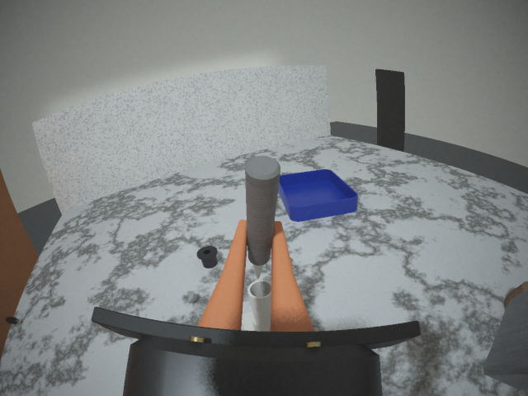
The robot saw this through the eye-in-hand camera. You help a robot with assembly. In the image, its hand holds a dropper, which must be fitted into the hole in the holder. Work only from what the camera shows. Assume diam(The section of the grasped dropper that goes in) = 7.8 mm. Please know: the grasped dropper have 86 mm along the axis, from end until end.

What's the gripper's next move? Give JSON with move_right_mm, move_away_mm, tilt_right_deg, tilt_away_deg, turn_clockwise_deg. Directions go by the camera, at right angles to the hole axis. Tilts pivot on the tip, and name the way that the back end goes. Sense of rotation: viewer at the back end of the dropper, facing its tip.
{"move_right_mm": 0.4, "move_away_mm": 2.1, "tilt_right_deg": -5, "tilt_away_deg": 25, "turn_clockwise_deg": 0}
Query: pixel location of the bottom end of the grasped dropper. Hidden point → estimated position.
(258, 277)
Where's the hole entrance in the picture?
(260, 288)
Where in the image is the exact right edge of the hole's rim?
(271, 286)
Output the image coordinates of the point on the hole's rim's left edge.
(250, 290)
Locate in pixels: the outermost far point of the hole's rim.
(259, 281)
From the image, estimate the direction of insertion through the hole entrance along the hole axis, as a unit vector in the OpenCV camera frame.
[0.12, 0.89, 0.44]
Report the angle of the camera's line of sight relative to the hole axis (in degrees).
44 degrees
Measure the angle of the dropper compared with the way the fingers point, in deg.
90 degrees
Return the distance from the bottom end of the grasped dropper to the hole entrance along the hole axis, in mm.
11.9 mm
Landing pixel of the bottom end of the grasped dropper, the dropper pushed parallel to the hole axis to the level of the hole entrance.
(260, 291)
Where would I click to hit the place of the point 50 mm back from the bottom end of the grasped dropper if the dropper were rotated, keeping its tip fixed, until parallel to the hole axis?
(244, 200)
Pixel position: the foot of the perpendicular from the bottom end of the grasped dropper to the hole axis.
(258, 275)
